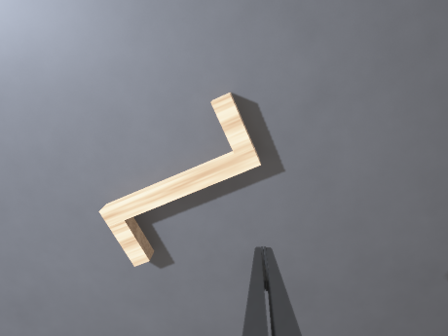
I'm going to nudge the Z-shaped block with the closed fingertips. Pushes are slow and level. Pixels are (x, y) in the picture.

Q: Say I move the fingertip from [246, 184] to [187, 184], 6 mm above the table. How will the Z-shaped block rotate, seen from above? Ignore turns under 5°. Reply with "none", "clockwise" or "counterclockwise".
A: counterclockwise
